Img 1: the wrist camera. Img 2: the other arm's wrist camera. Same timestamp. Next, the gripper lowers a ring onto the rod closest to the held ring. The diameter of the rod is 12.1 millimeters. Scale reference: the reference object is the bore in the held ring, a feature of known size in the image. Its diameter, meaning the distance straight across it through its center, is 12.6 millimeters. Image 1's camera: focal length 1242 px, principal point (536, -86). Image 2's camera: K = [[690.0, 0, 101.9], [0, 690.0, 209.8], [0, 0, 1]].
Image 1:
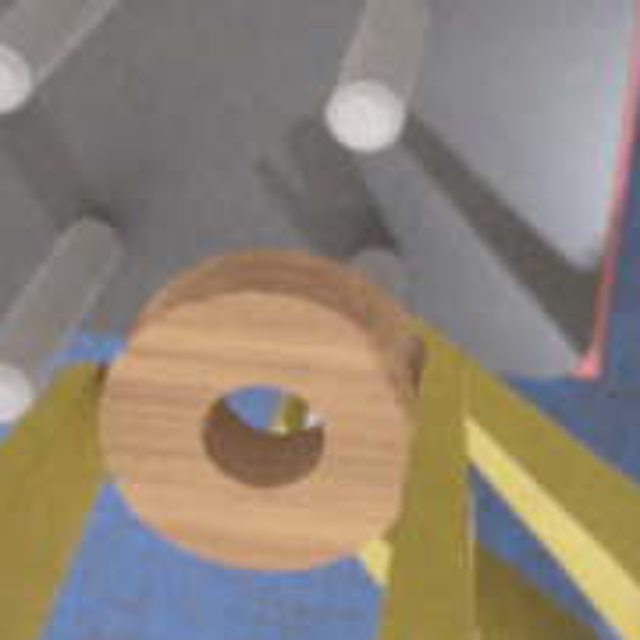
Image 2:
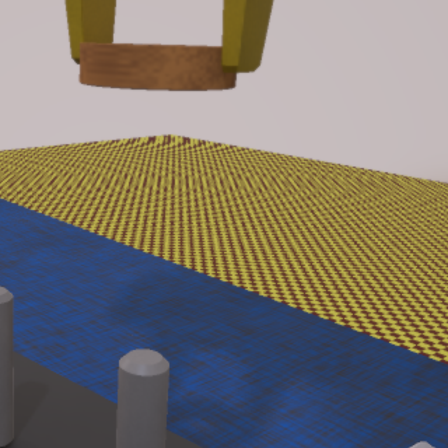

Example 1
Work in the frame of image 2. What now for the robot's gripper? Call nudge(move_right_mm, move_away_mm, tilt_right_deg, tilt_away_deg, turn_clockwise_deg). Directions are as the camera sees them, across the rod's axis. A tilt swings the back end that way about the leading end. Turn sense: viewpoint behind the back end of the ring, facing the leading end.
nudge(0.0, -0.2, 0, 0, 0)

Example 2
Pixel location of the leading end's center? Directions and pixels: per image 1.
(279, 384)

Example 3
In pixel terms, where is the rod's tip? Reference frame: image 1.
(363, 121)

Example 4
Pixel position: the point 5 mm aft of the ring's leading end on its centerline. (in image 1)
(269, 415)

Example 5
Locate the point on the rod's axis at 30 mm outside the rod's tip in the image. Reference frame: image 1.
(332, 221)

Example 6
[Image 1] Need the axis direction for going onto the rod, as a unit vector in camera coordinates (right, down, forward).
[0.01, -0.29, 0.96]

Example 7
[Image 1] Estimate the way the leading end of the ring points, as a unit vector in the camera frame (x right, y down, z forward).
[0.01, -0.29, 0.96]

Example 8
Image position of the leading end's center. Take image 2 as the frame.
(156, 84)

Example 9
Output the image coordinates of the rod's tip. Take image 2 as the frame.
(144, 356)

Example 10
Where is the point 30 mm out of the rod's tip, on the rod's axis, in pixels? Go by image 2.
(149, 236)

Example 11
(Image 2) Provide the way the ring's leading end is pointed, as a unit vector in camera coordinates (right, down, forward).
[-0.02, 0.97, 0.24]

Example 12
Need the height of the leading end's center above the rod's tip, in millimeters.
64.1

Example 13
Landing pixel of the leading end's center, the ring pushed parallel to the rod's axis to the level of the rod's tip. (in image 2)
(144, 356)

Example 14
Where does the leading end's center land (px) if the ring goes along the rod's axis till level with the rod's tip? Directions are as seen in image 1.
(363, 120)
